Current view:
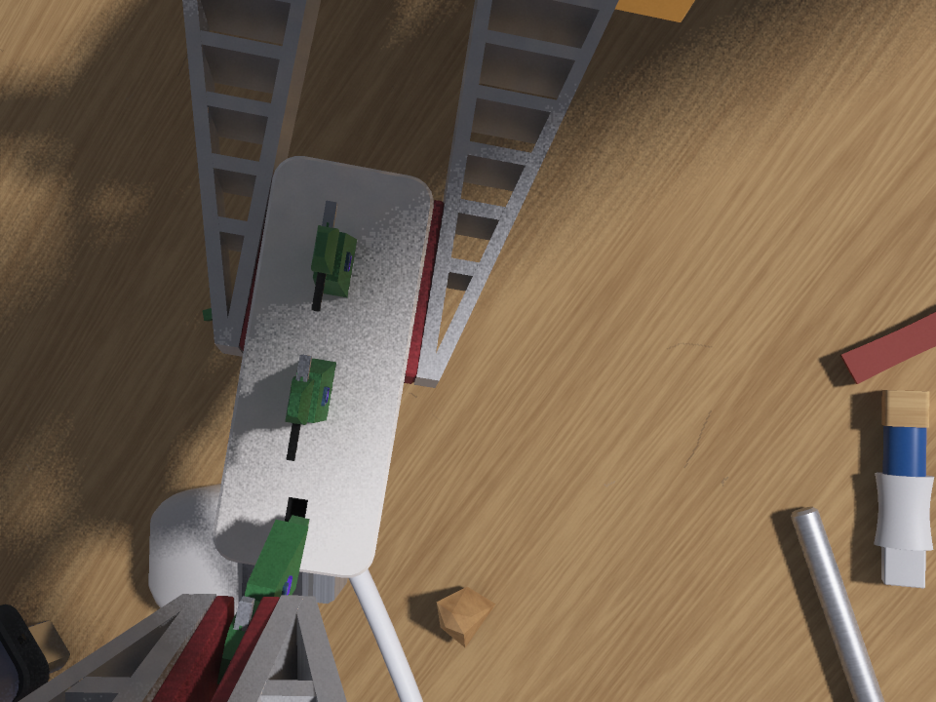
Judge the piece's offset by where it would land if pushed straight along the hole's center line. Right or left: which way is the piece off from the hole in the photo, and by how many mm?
Right, 1.0 mm
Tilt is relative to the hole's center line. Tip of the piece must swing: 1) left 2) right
1
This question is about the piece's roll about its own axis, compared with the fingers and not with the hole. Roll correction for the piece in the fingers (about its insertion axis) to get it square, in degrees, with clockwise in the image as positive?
-12°
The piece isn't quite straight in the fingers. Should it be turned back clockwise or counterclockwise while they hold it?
It should be turned back counterclockwise, 12 degrees.
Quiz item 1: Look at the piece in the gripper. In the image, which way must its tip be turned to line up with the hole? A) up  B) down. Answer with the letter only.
B
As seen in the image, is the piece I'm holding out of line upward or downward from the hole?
downward
